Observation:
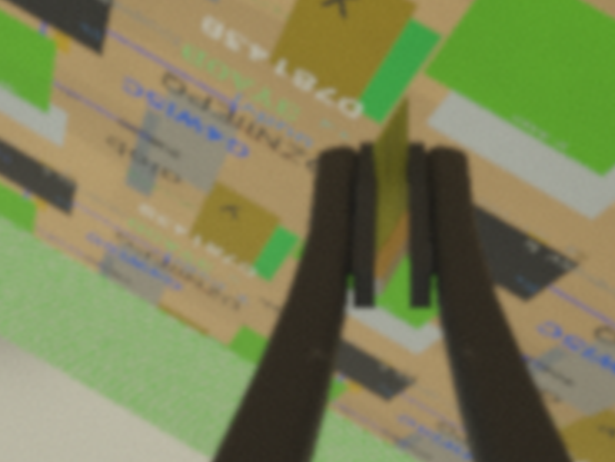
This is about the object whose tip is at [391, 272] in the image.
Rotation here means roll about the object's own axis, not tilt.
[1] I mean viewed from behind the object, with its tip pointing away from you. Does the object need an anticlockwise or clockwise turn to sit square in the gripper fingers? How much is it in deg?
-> Anticlockwise, 27.4 degrees
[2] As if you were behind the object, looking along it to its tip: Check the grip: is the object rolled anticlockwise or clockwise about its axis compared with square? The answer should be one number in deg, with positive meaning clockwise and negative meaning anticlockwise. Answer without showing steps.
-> +27.4
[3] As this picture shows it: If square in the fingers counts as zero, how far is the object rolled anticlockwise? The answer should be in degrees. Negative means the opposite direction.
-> -27.4
